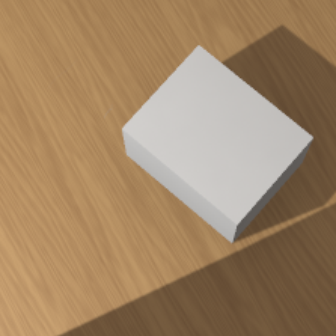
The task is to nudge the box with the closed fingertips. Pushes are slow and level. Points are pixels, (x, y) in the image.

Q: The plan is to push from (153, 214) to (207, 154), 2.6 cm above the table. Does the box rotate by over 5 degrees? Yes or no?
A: No
